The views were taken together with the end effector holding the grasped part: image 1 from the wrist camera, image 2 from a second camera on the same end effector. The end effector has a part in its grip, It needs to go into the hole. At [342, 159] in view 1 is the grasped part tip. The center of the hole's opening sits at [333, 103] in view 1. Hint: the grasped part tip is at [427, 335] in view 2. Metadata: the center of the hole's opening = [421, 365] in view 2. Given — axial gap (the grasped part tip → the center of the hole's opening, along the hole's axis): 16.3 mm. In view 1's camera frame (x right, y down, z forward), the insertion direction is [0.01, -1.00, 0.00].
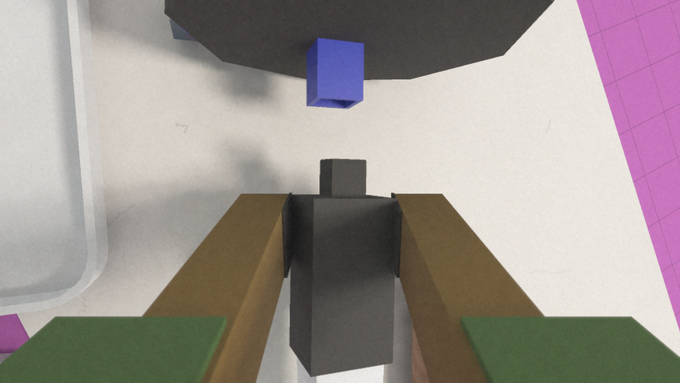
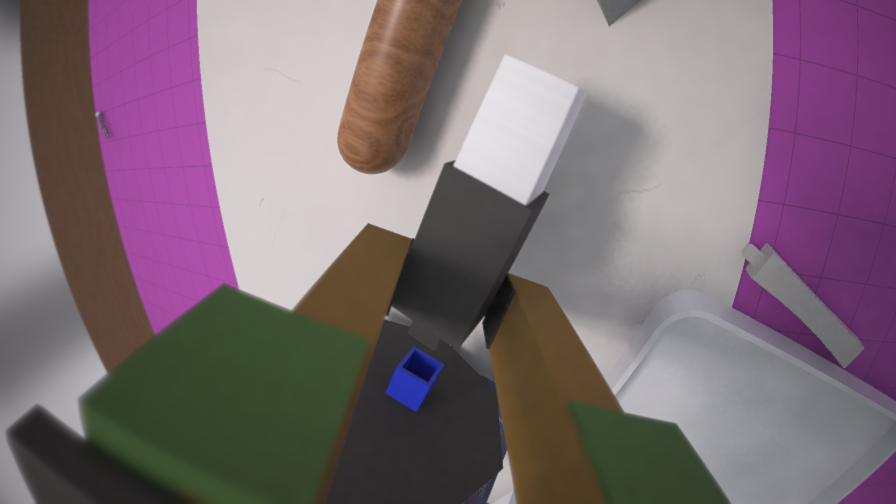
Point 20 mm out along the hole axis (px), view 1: [333, 172]
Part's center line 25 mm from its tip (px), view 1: [341, 246]
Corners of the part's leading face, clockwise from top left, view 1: [321, 159], [333, 158], [365, 159], [351, 160]
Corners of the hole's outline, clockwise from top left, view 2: [414, 349], [439, 364], [428, 382], [401, 367]
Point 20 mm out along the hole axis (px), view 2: [439, 327]
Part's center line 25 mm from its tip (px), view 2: [456, 275]
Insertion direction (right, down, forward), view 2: [-0.34, 0.79, 0.51]
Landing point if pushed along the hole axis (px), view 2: [413, 366]
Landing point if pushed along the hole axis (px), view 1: [343, 102]
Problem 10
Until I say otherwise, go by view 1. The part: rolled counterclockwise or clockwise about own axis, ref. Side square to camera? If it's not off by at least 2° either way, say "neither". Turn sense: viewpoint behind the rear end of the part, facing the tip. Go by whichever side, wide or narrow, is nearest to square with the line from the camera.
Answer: Clockwise
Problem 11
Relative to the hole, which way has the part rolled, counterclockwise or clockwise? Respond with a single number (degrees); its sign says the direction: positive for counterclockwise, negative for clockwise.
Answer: -4.6
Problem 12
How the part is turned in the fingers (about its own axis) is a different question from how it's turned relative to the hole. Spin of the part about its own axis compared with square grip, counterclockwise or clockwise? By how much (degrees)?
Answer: Clockwise, 22.0°
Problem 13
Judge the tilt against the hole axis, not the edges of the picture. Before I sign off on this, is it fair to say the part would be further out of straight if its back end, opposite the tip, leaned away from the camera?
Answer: Yes
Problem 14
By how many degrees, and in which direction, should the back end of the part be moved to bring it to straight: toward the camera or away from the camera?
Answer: 2.2°, toward the camera
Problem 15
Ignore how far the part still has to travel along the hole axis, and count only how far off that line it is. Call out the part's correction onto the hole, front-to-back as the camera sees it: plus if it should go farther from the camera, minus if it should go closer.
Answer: +1.3 mm
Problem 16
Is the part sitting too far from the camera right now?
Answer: No
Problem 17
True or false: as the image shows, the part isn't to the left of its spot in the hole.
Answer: True
